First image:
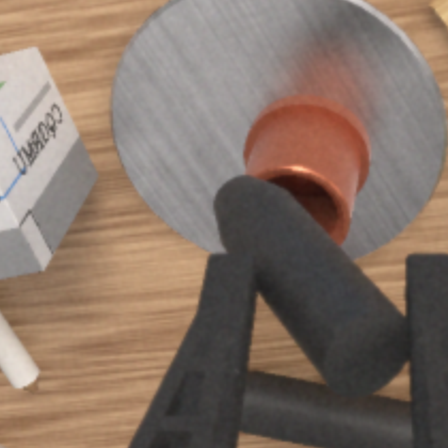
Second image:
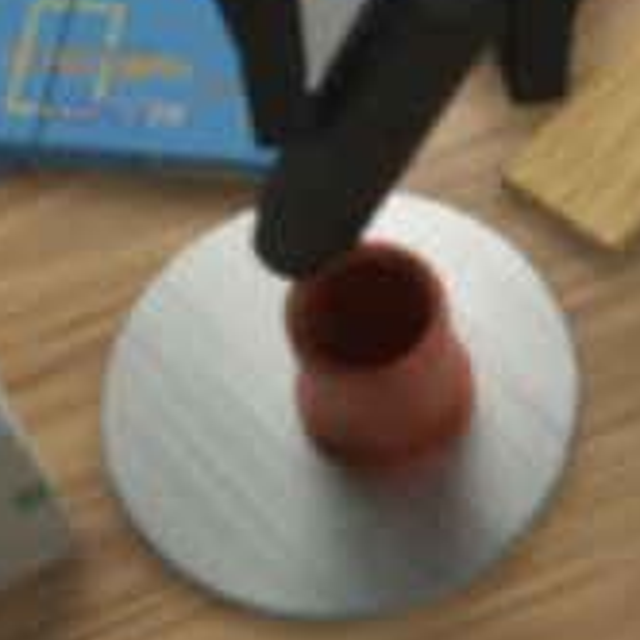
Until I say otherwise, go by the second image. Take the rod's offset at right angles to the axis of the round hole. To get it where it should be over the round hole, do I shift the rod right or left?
right
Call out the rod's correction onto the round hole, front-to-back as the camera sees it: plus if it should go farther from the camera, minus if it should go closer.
-7.8 mm
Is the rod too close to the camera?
No.
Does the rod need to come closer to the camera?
Yes.
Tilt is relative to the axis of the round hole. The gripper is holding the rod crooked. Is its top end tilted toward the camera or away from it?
away
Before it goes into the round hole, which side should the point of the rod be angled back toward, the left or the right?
It should be angled back toward the right.
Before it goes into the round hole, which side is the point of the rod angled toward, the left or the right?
It's angled toward the left.
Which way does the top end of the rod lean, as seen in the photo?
Right
